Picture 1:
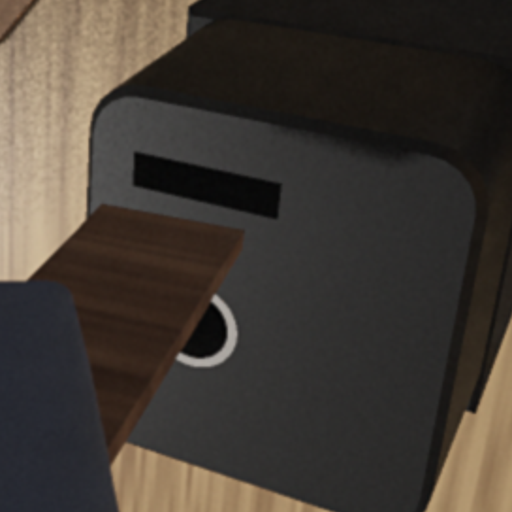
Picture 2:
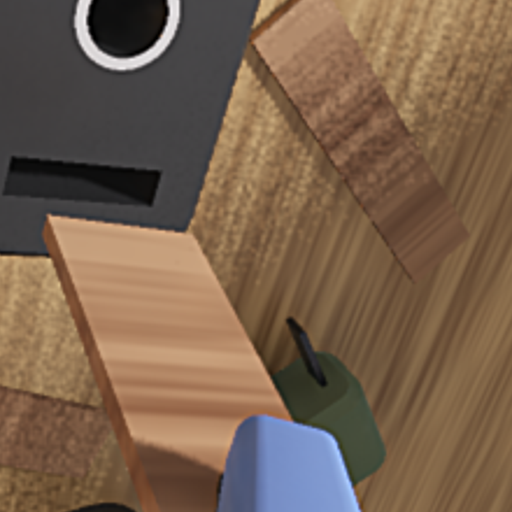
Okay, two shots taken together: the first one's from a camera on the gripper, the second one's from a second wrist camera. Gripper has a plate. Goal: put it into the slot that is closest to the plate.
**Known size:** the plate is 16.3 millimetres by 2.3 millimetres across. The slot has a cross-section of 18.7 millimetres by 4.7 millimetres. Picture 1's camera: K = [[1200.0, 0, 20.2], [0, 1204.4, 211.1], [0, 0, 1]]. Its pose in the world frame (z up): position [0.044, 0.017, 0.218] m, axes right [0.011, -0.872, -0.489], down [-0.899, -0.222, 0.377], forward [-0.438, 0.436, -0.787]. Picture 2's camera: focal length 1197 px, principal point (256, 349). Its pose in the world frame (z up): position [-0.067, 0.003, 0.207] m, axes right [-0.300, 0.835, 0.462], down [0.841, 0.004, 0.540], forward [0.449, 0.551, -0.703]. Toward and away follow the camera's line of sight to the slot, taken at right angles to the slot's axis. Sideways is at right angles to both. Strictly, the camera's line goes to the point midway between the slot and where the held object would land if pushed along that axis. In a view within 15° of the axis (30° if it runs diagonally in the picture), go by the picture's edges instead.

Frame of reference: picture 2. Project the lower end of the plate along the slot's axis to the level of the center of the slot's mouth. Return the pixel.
(77, 182)

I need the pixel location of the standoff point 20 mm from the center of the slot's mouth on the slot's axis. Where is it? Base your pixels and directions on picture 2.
(156, 269)

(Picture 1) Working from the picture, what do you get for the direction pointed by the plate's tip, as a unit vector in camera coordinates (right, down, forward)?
[0.37, -0.32, 0.87]

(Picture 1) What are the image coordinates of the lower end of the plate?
(171, 225)

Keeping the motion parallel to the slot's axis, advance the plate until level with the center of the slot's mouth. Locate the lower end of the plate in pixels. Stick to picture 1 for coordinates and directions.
(211, 185)

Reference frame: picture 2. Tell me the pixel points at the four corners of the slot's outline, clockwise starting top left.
(11, 156), (162, 170), (152, 206), (2, 195)

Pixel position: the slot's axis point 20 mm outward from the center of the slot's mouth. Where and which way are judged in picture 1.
(135, 252)

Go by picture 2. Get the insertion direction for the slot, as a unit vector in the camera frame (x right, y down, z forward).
[-0.46, -0.54, 0.70]

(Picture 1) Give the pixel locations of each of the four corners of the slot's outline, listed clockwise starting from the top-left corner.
(134, 151), (282, 183), (277, 220), (132, 186)

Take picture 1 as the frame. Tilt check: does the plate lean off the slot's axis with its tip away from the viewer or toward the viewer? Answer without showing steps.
Away

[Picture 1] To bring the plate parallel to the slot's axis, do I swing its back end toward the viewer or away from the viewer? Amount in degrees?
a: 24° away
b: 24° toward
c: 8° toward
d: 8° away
d

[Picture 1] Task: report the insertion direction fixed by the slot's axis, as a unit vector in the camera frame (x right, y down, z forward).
[0.49, -0.38, 0.79]

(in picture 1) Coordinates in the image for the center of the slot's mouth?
(204, 184)

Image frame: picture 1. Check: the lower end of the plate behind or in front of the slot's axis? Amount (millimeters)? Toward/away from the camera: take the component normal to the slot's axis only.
0.6 mm in front

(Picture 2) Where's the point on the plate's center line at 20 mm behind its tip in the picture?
(170, 348)

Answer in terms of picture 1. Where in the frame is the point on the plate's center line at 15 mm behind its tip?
(132, 275)

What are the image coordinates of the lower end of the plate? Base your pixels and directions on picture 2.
(119, 233)

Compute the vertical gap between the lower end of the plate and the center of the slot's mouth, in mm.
12.2

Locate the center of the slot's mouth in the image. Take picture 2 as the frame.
(84, 182)

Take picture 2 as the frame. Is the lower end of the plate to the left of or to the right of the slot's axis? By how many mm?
0.6 mm left

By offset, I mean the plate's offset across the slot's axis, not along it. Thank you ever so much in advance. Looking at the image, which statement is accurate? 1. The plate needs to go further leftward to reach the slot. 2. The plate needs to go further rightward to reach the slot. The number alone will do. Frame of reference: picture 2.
2
